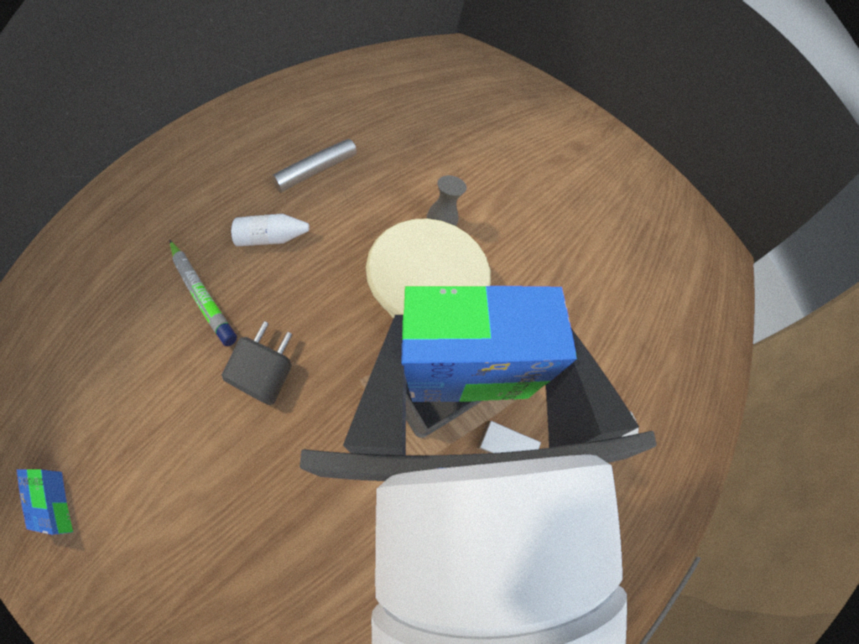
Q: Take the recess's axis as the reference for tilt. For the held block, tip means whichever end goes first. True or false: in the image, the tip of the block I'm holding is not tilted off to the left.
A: True
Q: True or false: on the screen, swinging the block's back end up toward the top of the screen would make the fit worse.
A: True
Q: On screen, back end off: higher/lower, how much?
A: Higher, 3°
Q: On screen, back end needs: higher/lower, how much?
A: Lower, 3°
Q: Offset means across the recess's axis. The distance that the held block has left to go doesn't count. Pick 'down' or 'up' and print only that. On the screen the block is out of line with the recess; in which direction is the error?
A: down
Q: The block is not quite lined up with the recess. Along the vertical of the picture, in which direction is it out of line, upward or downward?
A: Downward
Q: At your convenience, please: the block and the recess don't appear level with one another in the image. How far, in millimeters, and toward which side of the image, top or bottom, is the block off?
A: Toward the bottom, 1.4 mm
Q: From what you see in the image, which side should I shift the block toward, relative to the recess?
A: The left
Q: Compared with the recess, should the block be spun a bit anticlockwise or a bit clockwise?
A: anticlockwise
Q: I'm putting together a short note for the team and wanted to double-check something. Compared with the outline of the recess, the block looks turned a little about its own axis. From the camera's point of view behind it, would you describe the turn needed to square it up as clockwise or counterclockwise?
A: Counterclockwise
